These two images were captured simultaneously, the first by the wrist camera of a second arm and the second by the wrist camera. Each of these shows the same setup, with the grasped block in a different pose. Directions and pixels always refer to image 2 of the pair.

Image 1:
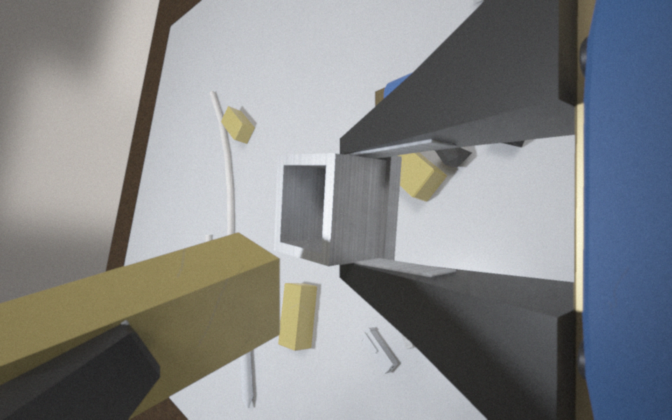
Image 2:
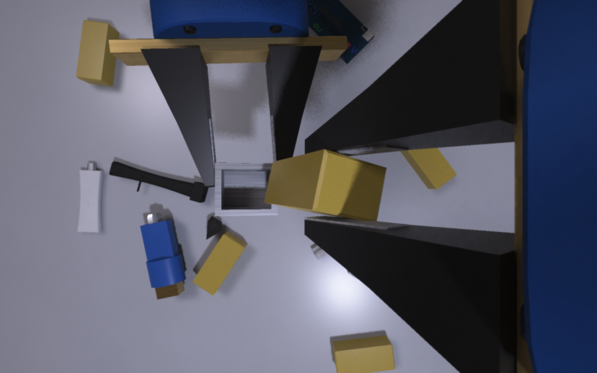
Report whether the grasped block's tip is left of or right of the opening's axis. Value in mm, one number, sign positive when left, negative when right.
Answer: -17.9
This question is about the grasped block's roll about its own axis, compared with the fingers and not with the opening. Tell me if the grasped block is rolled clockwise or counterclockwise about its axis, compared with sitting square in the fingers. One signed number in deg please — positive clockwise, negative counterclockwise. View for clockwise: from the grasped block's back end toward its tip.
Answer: +13
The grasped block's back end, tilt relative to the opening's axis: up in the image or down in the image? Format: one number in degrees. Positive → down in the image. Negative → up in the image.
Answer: 0
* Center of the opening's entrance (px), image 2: [246, 189]
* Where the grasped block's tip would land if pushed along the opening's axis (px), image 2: [287, 187]
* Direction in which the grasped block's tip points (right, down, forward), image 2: [-0.37, 0.00, 0.93]

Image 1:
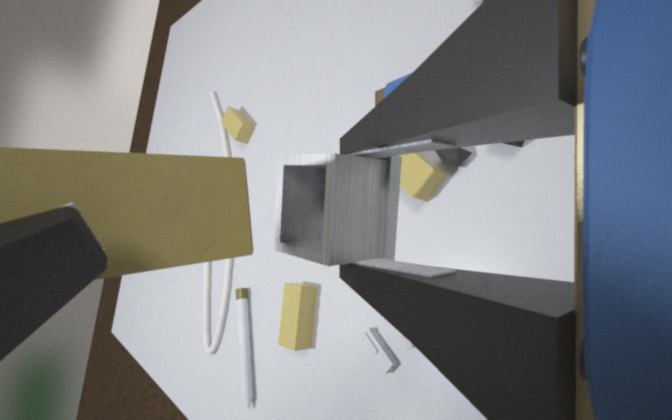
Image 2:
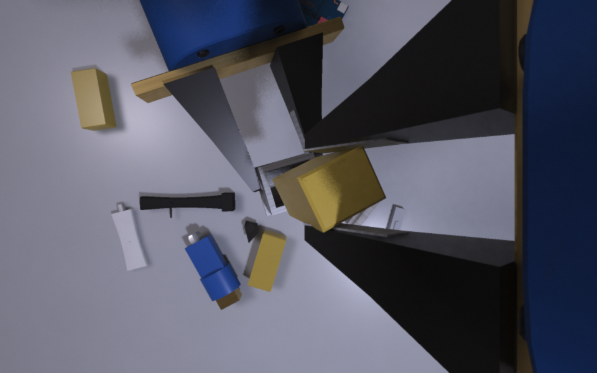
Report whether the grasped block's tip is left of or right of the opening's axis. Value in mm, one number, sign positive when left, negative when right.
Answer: -1.1
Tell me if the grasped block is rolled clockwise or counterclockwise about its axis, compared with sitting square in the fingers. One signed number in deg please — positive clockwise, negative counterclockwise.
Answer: -26
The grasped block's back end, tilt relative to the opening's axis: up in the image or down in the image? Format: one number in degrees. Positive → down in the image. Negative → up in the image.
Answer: +1
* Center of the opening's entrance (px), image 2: [293, 183]
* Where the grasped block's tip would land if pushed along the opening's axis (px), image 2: [295, 186]
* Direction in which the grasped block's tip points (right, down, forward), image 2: [-0.23, -0.01, 0.97]

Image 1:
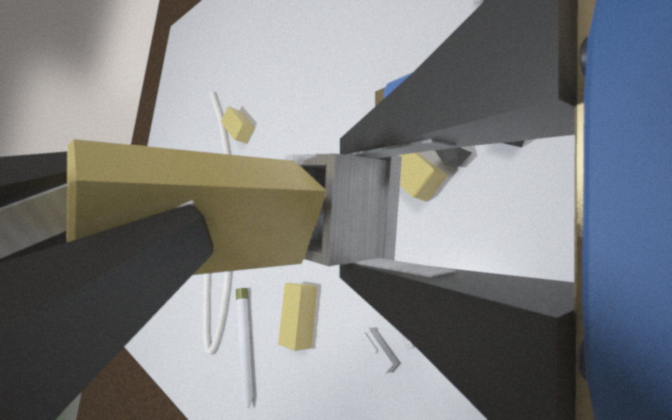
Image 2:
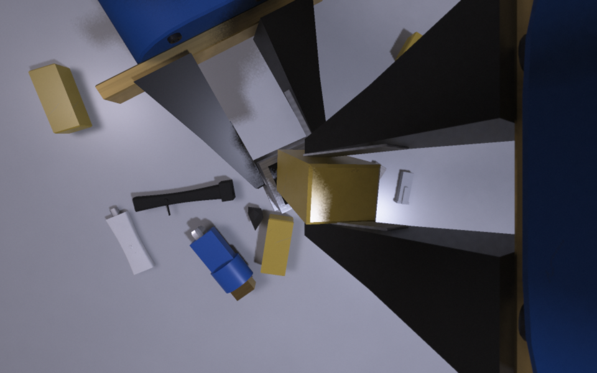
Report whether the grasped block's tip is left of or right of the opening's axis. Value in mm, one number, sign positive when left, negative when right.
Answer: -0.2
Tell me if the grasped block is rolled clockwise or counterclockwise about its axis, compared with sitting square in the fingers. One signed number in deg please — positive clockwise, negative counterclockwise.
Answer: -1
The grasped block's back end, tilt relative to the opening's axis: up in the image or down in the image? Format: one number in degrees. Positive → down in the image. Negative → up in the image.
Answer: +7
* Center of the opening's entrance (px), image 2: [300, 174]
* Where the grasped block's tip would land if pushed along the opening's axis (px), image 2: [300, 169]
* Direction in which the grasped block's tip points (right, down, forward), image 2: [-0.24, -0.19, 0.95]

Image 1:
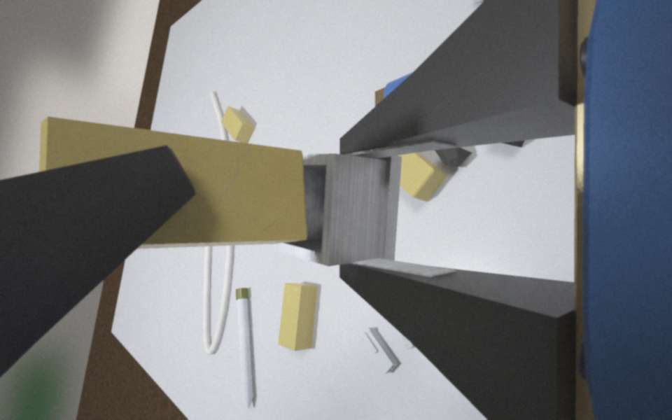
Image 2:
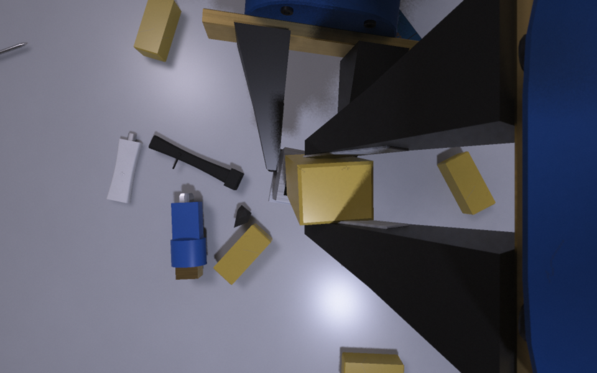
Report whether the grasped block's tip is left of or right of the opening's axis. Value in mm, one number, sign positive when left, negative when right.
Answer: +1.4
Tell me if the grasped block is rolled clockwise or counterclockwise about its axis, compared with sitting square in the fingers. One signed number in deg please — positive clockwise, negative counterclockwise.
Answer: -4
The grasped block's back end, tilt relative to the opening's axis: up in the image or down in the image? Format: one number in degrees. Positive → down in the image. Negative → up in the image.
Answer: +9
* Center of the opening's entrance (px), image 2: [311, 179]
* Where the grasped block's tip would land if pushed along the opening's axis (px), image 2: [308, 174]
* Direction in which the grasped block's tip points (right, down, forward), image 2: [-0.11, -0.15, 0.98]
